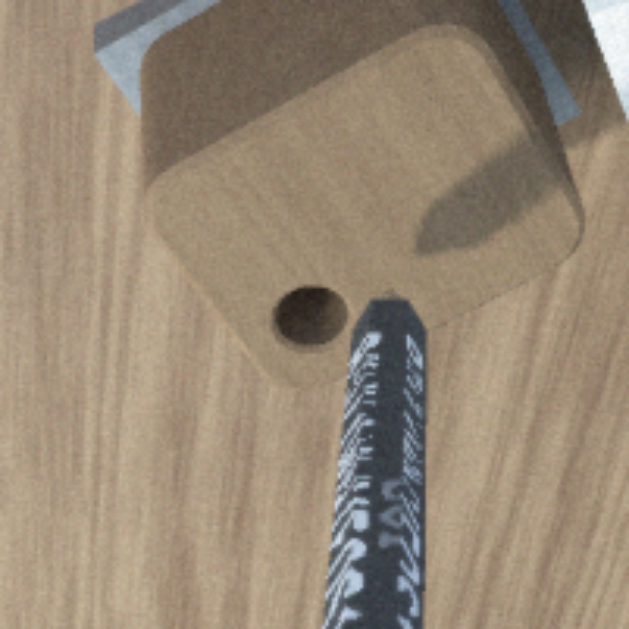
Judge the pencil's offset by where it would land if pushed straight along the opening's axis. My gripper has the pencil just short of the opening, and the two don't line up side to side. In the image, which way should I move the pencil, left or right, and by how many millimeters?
Left, 11 mm

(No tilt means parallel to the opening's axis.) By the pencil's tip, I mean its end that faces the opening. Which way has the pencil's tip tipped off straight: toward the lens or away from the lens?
Away from the lens, by 15.0°.

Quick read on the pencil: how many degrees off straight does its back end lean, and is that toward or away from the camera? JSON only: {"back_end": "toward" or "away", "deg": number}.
{"back_end": "toward", "deg": 15.0}

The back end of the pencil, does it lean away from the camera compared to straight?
No

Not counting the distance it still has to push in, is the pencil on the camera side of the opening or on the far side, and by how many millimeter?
On the camera side, 8 mm.

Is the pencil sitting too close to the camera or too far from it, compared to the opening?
Too close

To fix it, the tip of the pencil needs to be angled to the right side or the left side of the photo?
It needs to be angled to the left side.

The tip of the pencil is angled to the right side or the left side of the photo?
It is angled to the right side.
